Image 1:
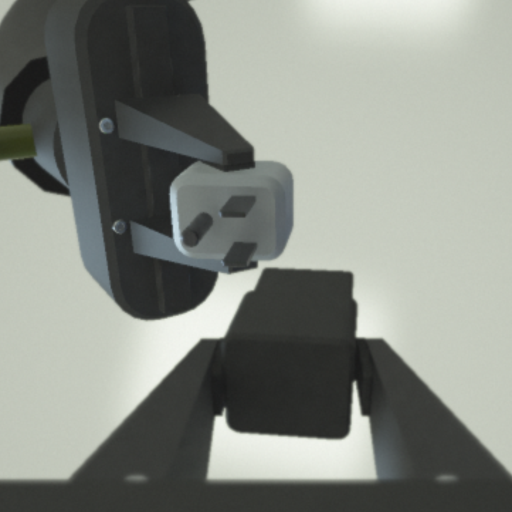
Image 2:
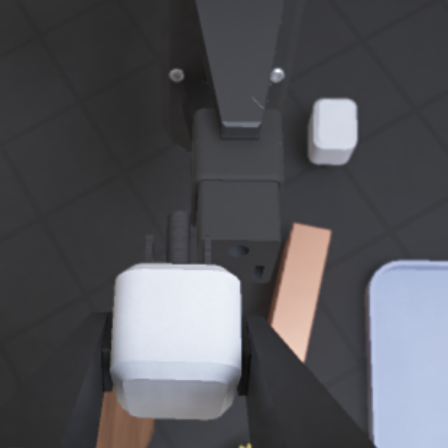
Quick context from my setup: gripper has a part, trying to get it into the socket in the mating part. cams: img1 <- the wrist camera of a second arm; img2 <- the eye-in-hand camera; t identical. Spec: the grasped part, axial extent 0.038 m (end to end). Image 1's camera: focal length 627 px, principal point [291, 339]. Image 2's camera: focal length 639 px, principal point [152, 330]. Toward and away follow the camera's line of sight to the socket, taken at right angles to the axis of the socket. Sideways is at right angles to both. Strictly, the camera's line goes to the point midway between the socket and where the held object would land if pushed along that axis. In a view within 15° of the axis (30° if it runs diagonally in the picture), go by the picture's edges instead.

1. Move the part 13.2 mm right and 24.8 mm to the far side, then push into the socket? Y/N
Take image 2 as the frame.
Yes. It's already straight, so go ahead.
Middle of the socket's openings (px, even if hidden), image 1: [307, 307]
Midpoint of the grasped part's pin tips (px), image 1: [212, 239]
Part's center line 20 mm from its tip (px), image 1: [229, 216]
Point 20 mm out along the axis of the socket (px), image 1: [314, 276]
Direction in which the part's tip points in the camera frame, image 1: [-0.12, 0.46, -0.88]
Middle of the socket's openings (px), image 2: [235, 262]
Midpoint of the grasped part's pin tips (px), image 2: [178, 229]
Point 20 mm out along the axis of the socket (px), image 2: [236, 335]
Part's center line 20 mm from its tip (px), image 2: [176, 314]
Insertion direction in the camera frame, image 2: [0.04, -0.92, 0.38]
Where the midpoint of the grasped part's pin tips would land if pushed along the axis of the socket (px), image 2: [179, 208]
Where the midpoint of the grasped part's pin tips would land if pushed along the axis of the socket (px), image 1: [207, 246]
